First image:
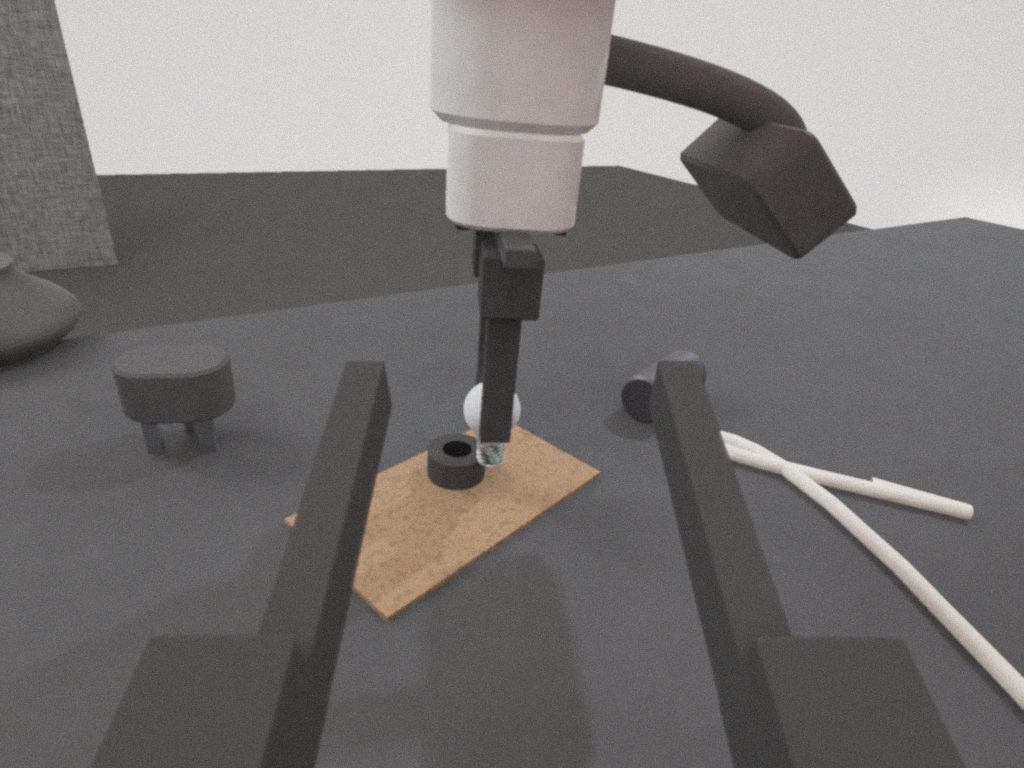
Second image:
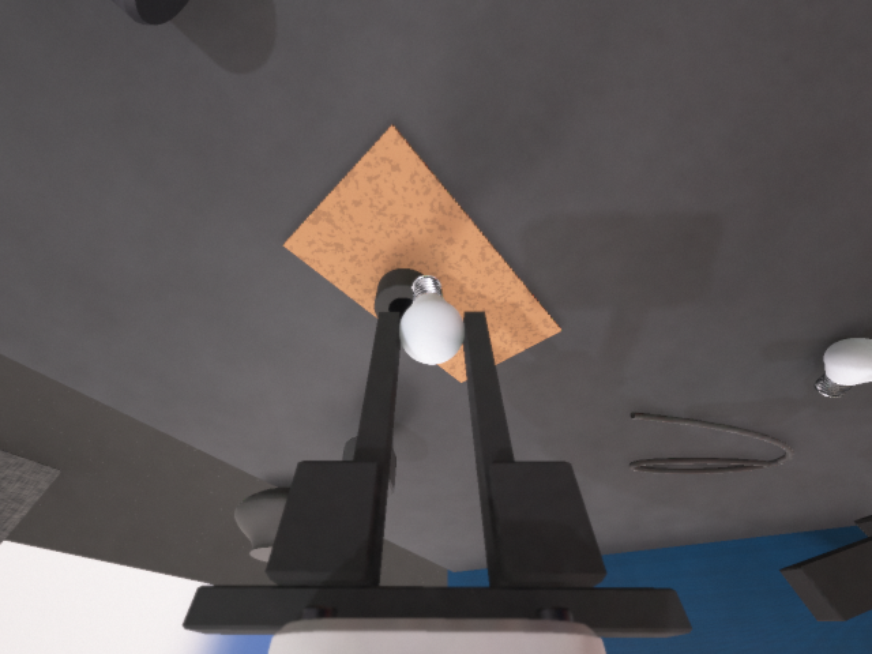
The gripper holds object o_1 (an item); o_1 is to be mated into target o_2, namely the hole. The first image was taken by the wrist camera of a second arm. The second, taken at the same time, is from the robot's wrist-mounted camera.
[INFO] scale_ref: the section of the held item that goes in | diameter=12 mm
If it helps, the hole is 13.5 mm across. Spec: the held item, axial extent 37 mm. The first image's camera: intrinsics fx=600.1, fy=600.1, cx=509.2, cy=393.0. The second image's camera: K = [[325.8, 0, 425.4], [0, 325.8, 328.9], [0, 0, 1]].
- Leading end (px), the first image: (490, 458)
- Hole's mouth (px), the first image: (457, 448)
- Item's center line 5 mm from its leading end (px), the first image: (490, 449)
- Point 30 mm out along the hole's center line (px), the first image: (460, 389)
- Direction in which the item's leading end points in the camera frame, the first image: [-0.04, 0.84, 0.55]
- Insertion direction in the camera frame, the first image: [-0.08, 0.87, 0.48]
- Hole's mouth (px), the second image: (403, 309)
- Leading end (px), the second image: (426, 286)
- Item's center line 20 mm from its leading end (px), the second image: (430, 319)
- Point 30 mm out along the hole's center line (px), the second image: (399, 360)
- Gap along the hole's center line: 2.0 mm
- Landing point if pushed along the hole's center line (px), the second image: (426, 283)
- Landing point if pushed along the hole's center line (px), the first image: (490, 462)
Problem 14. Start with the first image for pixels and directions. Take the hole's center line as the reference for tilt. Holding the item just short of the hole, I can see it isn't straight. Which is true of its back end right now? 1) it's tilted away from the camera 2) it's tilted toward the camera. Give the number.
2
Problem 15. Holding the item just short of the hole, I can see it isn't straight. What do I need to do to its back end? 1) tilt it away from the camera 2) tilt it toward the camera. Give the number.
1
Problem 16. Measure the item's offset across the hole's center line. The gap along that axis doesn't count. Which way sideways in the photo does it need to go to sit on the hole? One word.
left
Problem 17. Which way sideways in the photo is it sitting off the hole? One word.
right
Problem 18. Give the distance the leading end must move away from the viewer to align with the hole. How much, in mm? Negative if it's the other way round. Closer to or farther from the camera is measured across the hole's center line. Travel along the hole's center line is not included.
9.0
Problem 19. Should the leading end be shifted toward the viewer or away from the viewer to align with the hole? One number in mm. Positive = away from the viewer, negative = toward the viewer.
9.0
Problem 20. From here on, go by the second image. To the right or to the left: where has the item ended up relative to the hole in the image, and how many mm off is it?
To the right, 9.3 mm
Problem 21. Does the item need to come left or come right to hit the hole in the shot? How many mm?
Left, 9.3 mm
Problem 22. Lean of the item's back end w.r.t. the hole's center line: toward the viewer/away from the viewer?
Away
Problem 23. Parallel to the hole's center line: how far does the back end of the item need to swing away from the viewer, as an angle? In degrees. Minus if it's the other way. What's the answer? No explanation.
-2
